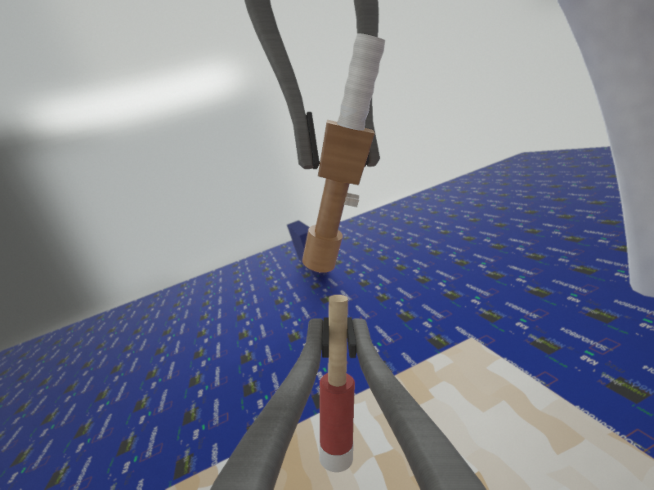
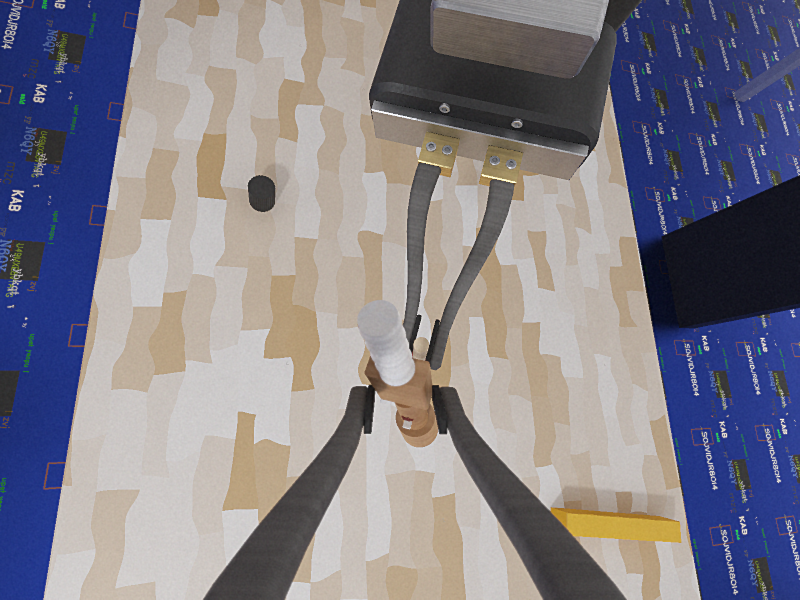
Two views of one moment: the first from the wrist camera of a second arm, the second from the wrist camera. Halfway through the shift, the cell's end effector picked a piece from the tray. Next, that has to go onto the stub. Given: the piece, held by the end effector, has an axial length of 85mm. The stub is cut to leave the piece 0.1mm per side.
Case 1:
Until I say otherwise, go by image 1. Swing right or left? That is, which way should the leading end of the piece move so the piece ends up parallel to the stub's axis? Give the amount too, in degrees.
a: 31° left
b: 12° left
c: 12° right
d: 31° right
c

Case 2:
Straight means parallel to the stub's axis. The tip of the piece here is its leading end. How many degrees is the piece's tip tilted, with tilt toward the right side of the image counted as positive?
-12°

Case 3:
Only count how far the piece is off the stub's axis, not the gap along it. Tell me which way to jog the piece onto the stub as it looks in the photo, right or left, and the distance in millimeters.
Right, 8 millimeters

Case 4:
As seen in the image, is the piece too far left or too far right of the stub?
Too far left

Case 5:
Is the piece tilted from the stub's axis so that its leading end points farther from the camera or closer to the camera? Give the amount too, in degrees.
14° farther

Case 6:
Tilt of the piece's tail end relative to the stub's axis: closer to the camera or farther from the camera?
closer

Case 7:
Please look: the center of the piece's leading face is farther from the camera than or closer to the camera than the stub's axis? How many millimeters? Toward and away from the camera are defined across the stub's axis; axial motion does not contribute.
33 mm farther
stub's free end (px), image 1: [338, 298]
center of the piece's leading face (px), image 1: [318, 263]
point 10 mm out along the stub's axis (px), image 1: [338, 270]
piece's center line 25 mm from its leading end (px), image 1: [330, 210]
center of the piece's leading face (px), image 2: [419, 428]
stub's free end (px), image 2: [421, 344]
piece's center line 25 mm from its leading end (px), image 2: [411, 407]
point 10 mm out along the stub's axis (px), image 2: [422, 339]
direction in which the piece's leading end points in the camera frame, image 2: [0.15, 0.54, 0.83]
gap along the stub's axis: 2 mm
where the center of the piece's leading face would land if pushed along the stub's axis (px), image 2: [419, 428]
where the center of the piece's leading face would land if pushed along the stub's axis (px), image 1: [318, 268]

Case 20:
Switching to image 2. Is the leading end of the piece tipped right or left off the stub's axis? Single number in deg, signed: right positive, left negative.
8

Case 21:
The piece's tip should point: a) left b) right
a
